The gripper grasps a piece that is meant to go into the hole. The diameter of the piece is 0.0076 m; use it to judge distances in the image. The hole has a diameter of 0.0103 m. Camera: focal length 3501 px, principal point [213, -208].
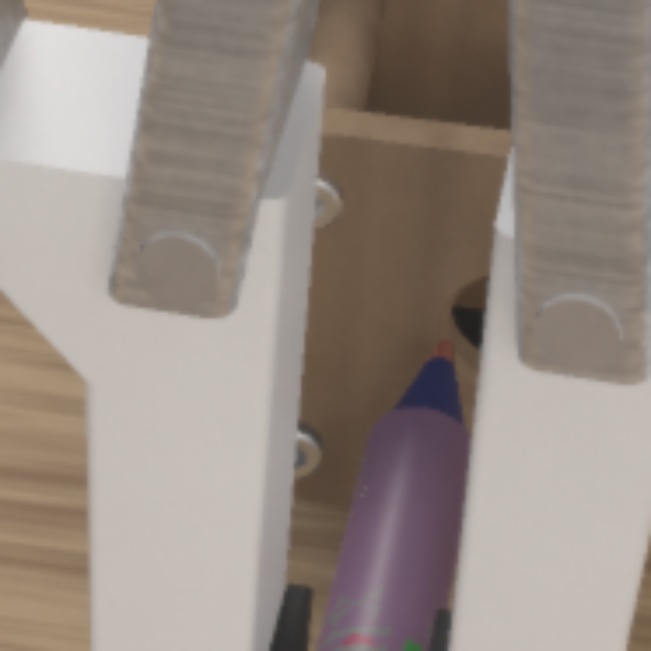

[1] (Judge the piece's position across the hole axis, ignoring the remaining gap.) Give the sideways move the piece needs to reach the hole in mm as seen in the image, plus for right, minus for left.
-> +5 mm
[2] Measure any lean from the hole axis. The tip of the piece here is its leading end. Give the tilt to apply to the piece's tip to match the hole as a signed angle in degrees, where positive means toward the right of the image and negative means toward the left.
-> -2.1°
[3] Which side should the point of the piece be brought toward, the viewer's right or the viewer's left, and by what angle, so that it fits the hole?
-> The viewer's left, 2.1°
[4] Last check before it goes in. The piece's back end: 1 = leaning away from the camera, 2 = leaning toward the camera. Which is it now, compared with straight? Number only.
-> 2
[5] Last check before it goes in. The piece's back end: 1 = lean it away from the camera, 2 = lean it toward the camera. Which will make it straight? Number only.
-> 1
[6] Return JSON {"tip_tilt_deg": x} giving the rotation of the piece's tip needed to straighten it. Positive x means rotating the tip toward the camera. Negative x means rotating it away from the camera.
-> {"tip_tilt_deg": 4.4}
